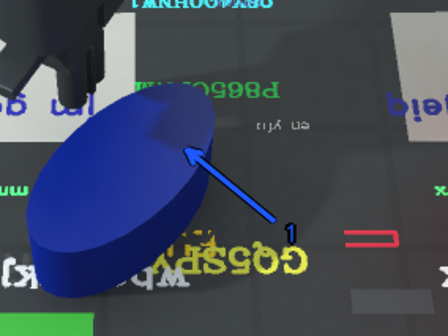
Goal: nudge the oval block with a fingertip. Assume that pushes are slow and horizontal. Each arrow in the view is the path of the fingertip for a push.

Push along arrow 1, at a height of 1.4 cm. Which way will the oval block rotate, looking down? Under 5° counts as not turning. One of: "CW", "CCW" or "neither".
CCW
